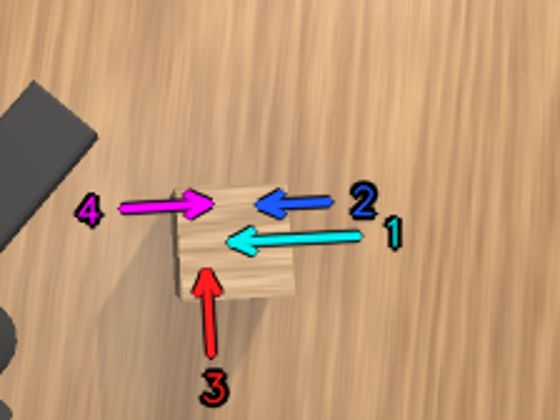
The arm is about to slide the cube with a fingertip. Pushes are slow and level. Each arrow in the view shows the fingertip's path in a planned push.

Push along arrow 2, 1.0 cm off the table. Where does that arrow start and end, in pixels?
From (328, 201) to (261, 205)

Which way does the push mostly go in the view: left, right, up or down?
left

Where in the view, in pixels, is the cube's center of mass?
(227, 242)

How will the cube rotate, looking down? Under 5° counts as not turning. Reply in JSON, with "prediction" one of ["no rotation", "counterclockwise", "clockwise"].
{"prediction": "counterclockwise"}
